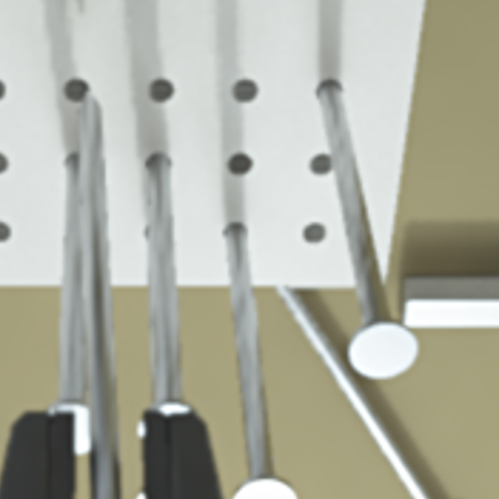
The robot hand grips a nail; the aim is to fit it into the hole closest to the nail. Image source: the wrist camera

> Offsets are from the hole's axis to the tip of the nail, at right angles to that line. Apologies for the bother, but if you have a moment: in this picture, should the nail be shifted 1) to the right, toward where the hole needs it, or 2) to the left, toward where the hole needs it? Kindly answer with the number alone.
2

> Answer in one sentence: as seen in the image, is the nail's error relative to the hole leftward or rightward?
Its error is rightward.

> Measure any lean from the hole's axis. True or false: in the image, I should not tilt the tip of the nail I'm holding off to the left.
True

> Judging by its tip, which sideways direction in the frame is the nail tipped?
Left

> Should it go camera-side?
No.

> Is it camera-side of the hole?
Yes.

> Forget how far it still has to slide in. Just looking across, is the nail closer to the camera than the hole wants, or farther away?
closer
